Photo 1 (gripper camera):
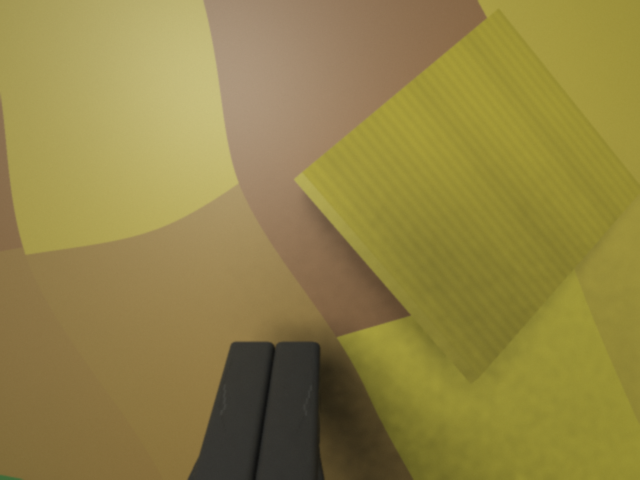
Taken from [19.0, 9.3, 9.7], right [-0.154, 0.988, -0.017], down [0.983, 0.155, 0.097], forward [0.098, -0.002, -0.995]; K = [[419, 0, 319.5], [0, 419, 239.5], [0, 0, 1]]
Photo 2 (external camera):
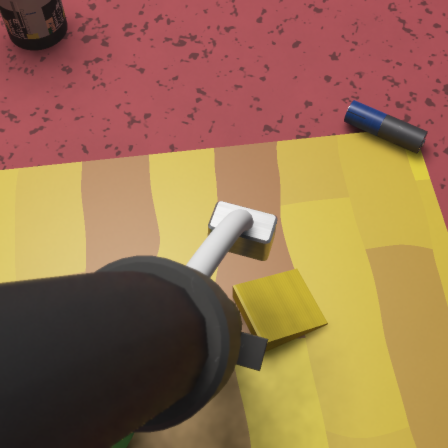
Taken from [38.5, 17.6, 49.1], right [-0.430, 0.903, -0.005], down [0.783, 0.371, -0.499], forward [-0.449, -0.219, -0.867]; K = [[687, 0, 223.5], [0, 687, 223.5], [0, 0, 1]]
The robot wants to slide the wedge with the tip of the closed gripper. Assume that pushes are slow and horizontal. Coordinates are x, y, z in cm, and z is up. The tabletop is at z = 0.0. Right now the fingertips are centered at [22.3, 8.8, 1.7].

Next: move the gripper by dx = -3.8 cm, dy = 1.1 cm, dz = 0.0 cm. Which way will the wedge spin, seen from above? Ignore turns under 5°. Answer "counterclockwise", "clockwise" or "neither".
clockwise

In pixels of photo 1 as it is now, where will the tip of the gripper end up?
[361, 181]
